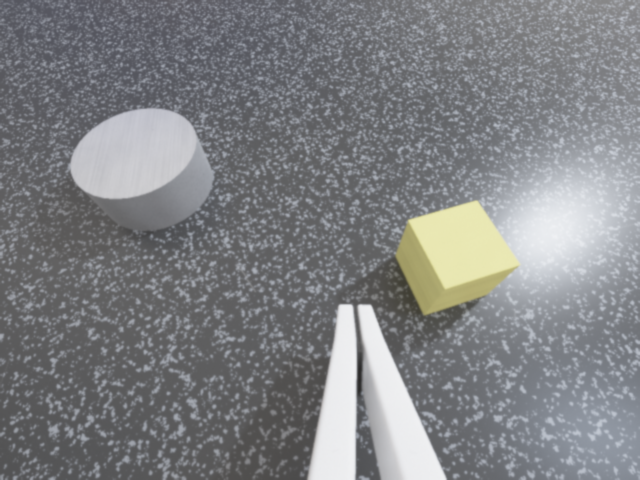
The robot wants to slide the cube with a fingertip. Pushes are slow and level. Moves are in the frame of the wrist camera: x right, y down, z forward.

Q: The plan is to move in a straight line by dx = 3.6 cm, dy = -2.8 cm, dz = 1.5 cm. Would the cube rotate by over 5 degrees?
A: Yes.
